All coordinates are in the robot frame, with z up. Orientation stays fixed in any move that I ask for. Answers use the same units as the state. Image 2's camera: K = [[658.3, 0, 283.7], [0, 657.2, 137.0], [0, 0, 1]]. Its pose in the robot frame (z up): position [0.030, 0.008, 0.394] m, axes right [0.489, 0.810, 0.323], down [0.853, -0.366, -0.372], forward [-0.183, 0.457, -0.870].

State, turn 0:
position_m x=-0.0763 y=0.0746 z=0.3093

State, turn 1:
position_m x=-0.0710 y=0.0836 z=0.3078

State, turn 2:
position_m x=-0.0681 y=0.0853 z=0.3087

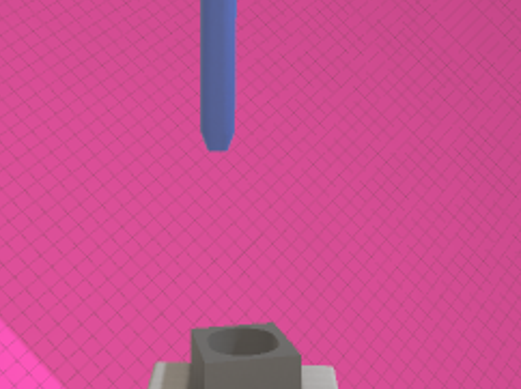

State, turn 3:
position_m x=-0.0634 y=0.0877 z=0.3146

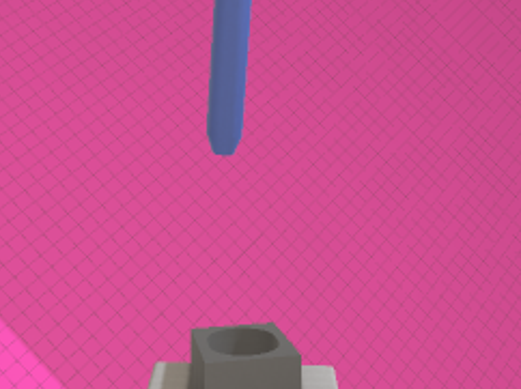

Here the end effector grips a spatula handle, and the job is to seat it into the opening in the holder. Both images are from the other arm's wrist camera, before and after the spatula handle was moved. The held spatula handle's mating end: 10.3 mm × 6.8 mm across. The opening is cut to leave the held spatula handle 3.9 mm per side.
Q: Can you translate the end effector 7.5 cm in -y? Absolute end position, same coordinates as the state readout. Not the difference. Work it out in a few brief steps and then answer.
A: Now at x=-0.0634 y=0.0877 z=0.3146
Move by x=0.0000 y=-0.0750 z=0.0000
x: -0.0634 + 0.0000 = -0.0634
y: 0.0877 - 0.0750 = 0.0127
z: 0.3146 + 0.0000 = 0.3146
Answer: x=-0.0634 y=0.0127 z=0.3146
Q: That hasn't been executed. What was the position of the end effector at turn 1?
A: x=-0.0710 y=0.0836 z=0.3078
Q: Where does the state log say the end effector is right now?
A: x=-0.0634 y=0.0877 z=0.3146
